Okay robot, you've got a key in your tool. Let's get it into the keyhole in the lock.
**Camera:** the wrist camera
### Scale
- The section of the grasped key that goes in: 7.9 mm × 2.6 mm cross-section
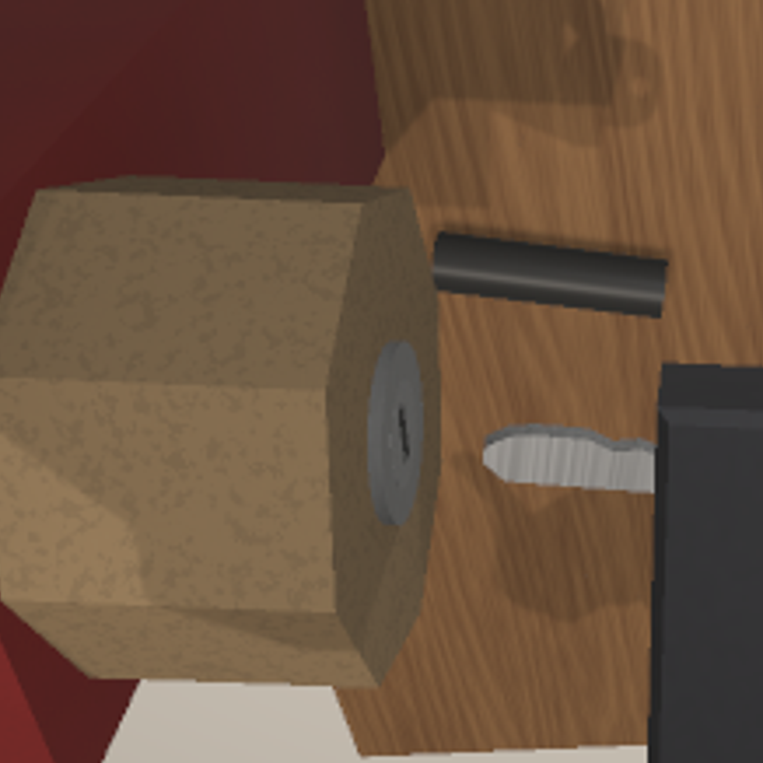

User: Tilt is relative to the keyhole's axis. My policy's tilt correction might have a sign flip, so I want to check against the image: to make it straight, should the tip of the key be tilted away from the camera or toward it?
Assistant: The tip should be tilted away from the camera.
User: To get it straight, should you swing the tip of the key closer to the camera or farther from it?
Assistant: farther
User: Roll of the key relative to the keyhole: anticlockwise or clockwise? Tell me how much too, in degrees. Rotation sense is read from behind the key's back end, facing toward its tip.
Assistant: 2° clockwise
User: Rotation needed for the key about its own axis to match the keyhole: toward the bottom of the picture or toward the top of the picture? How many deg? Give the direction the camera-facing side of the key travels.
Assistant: 2° down
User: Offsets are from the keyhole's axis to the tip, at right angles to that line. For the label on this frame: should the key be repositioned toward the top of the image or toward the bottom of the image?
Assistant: Top
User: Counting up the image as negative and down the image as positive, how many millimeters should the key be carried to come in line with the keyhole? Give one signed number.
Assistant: -2 mm
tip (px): (483, 449)
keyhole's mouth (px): (403, 433)
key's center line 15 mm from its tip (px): (598, 458)
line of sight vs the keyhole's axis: 78°
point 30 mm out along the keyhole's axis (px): (640, 443)
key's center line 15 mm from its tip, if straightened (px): (599, 454)
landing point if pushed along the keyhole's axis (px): (411, 446)
